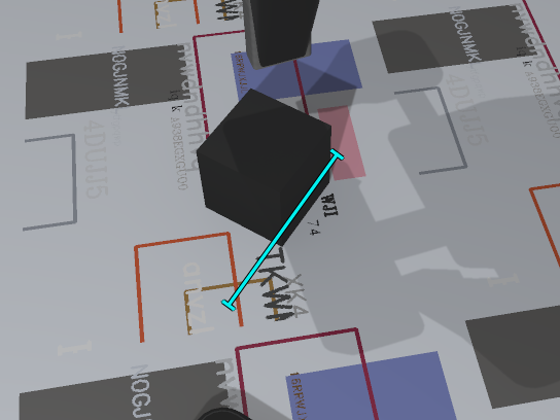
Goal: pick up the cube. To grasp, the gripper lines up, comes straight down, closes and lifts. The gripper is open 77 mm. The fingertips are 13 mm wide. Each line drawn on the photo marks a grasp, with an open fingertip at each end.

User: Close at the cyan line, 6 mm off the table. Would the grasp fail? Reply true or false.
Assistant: false
